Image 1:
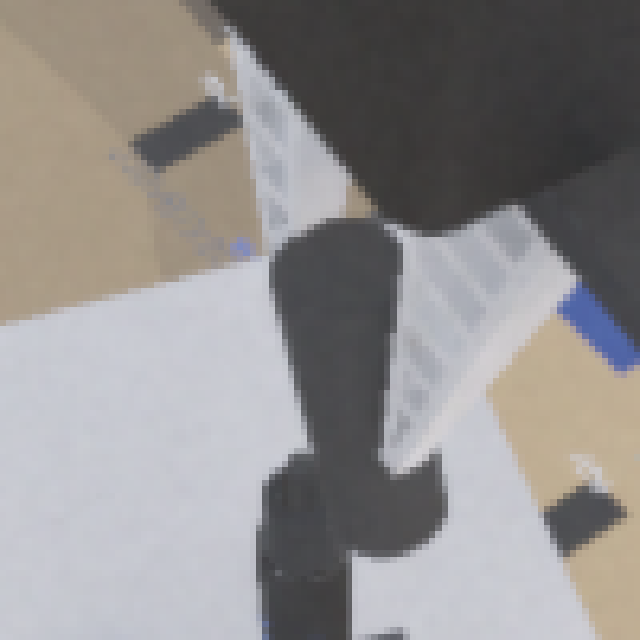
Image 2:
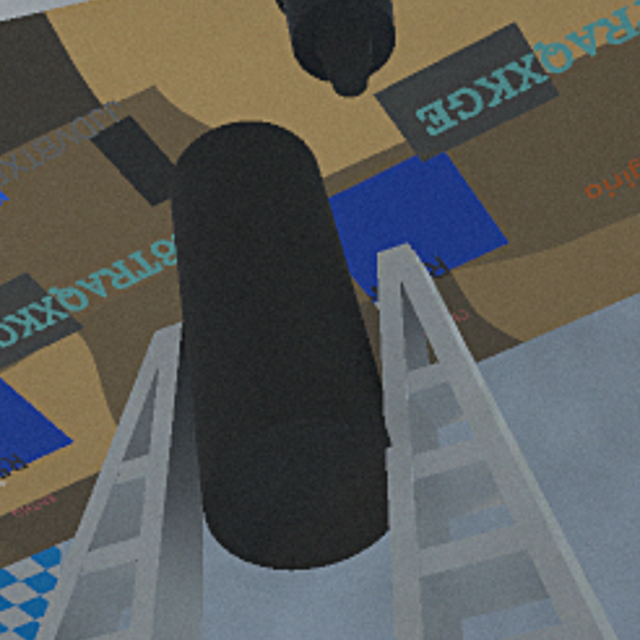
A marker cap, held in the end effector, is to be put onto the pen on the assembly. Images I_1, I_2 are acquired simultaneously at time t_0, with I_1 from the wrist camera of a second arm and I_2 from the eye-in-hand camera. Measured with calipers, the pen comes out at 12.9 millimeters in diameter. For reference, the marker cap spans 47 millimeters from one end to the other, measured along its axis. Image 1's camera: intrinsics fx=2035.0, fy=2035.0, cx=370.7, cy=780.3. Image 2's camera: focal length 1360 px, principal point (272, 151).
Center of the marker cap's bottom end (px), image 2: (245, 185)
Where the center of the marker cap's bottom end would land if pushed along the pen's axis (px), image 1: (387, 523)
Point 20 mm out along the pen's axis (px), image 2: (369, 207)
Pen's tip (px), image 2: (350, 83)
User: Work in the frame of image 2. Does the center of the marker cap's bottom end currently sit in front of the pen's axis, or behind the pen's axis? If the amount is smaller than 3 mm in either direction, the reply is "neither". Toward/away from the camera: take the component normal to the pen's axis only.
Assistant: Behind
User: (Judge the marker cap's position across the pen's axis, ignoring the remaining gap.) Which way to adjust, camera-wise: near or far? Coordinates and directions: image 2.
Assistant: Near.
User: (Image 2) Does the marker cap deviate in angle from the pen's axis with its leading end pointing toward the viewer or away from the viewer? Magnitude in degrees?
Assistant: 7 degrees away
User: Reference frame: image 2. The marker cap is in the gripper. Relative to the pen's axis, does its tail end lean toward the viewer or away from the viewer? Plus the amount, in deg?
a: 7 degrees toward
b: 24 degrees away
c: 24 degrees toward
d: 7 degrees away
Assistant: a
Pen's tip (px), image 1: (300, 462)
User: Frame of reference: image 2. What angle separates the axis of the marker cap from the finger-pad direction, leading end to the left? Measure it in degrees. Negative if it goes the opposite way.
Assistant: 12
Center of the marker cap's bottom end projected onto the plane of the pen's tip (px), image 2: (244, 168)
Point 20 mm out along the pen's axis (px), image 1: (296, 373)
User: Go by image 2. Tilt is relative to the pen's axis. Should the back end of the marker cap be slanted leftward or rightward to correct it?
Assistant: It should be slanted leftward.
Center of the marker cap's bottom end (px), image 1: (388, 511)
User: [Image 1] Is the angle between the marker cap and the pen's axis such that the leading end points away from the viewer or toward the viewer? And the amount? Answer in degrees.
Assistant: 4 degrees toward
